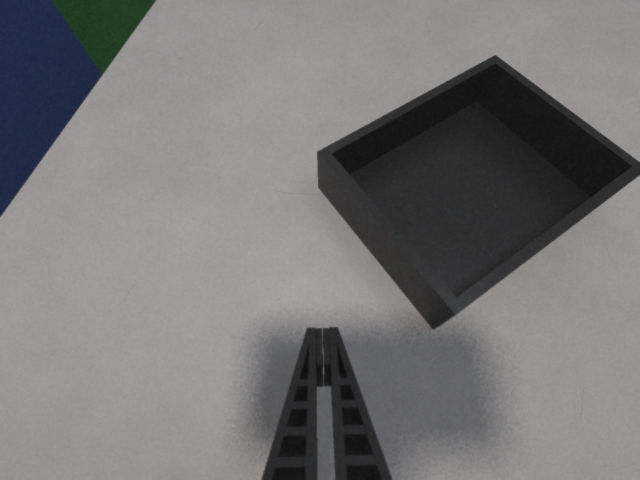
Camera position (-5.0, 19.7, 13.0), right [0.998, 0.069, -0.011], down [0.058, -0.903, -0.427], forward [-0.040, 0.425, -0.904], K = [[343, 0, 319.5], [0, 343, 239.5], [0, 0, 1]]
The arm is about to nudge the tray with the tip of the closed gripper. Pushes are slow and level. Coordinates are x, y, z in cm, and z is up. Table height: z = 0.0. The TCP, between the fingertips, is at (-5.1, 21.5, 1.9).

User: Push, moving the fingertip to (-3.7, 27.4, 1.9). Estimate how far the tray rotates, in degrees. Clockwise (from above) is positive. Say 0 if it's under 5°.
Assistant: 13

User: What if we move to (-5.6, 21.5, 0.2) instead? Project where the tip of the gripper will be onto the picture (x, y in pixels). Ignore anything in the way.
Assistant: (309, 345)

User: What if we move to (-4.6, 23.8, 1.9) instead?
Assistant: (342, 268)

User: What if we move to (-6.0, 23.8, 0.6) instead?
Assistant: (302, 280)
